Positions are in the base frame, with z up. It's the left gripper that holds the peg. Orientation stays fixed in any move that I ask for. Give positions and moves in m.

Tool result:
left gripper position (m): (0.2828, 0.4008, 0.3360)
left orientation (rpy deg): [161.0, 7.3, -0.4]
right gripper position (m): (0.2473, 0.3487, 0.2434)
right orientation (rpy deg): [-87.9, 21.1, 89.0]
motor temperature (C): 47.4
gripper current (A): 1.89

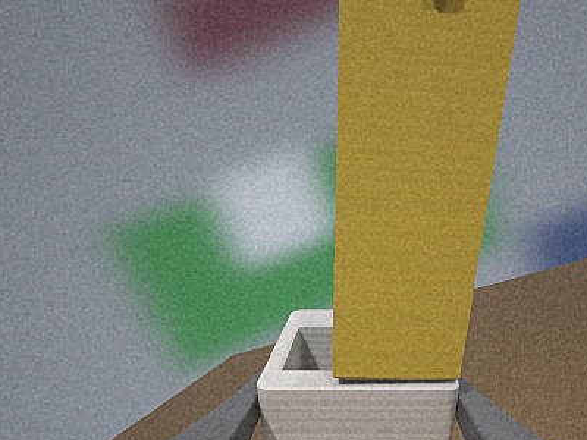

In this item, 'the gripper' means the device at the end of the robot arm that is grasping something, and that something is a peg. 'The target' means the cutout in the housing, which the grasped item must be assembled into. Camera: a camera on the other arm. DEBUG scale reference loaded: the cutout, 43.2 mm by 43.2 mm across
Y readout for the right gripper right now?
0.3487 m
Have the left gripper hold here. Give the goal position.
(0.2828, 0.4008, 0.3360)
